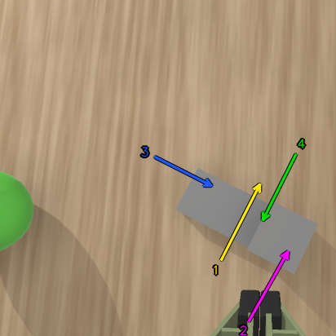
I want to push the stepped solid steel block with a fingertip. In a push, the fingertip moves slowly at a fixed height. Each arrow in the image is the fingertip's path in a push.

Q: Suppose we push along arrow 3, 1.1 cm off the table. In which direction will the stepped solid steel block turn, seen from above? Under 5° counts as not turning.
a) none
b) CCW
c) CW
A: a
